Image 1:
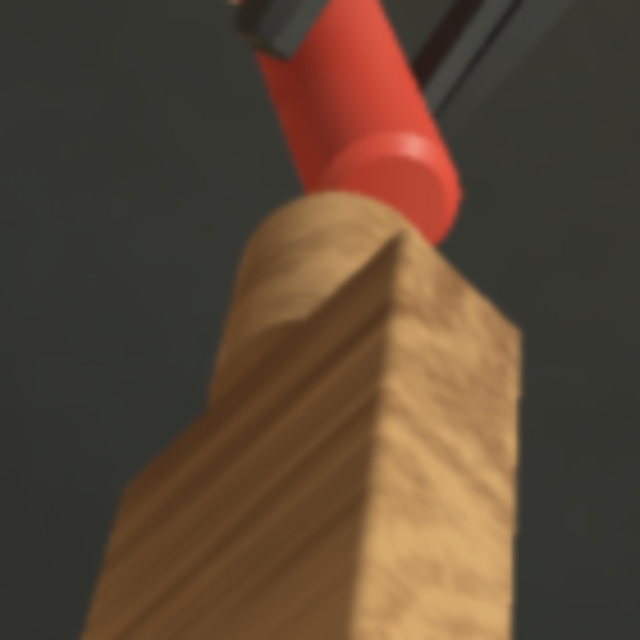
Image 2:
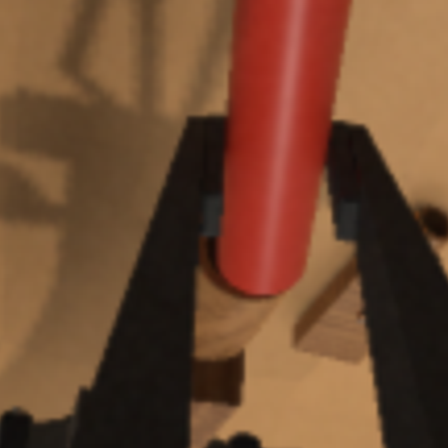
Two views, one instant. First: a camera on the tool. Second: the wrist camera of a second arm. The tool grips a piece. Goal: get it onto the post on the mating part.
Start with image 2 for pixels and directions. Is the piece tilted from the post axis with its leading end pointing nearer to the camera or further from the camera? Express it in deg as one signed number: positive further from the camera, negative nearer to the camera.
-5
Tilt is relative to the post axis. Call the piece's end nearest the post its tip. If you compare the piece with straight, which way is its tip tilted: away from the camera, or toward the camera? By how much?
Toward the camera, 5 degrees
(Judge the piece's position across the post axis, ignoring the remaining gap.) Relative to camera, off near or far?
Far
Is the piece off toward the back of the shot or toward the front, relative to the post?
Toward the back
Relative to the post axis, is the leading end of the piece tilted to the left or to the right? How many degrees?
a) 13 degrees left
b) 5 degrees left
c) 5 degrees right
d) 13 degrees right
d
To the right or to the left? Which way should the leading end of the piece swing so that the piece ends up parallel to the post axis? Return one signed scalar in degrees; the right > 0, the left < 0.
-13
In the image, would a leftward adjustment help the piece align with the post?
No
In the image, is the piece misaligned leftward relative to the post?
Yes
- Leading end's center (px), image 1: (338, 286)
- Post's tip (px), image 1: (389, 208)
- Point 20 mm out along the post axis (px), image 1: (435, 321)
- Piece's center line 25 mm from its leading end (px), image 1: (315, 421)
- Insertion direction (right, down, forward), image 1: [-0.15, -0.65, 0.74]
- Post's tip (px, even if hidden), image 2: (261, 262)
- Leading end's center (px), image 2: (248, 250)
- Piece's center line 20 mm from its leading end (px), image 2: (214, 303)
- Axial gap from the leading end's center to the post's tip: 6.4 mm
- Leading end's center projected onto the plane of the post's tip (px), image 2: (250, 225)
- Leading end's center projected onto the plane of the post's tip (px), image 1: (325, 251)
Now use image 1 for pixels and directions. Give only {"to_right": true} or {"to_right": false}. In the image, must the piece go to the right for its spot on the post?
{"to_right": true}
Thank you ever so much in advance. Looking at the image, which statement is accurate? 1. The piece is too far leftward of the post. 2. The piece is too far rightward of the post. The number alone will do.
1
